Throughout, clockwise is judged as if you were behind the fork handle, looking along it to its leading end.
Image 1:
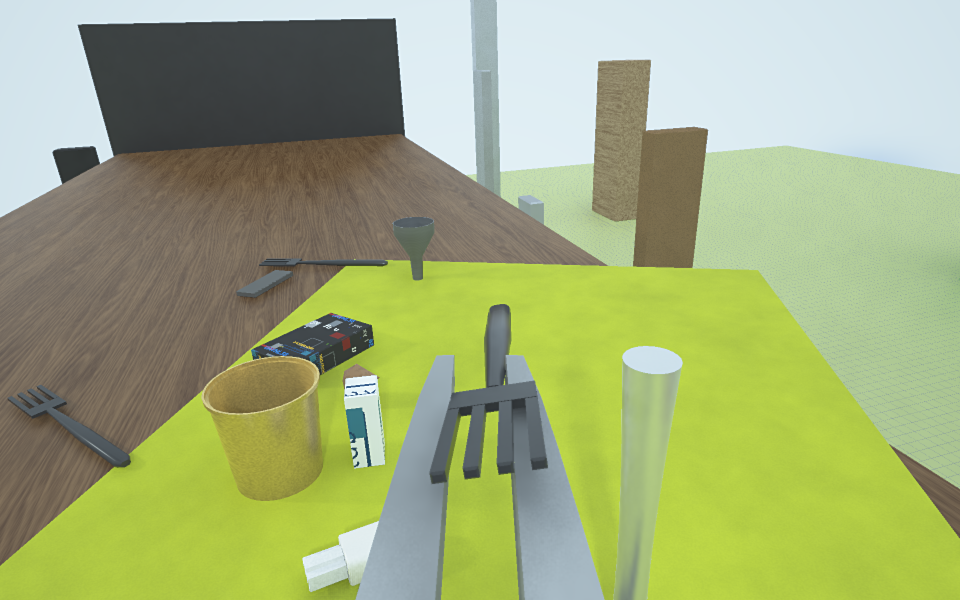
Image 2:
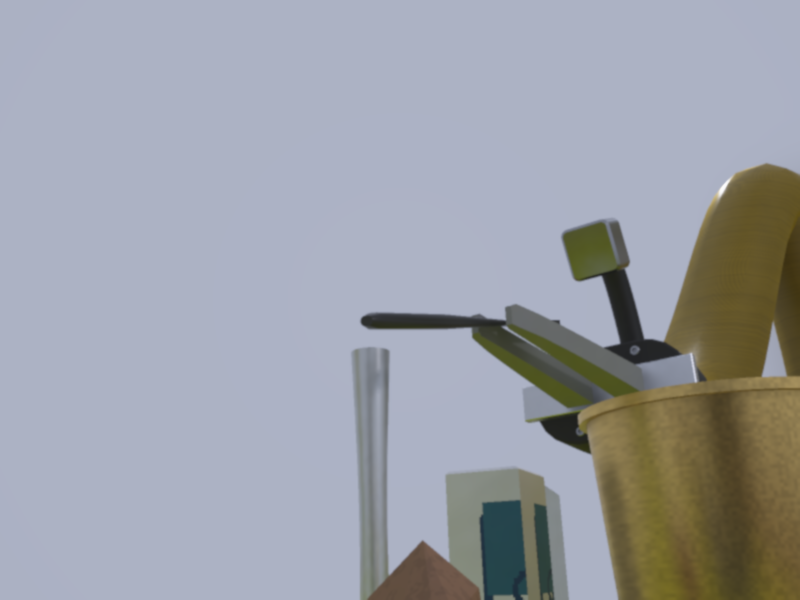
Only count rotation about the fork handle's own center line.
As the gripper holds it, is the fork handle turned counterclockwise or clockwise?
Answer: counterclockwise
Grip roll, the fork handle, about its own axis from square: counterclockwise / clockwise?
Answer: counterclockwise
